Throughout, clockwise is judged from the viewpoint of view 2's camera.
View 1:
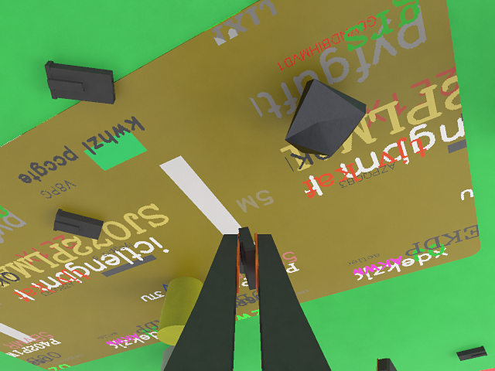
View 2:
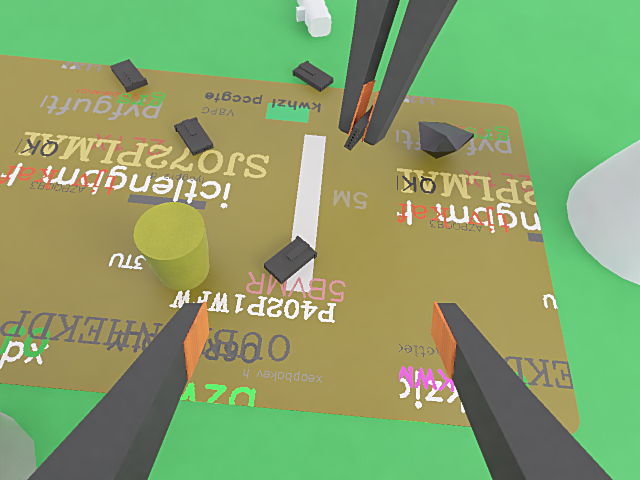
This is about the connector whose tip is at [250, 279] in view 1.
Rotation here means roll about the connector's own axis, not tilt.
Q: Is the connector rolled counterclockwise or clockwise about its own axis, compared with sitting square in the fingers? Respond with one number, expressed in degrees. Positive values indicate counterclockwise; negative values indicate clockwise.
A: -12
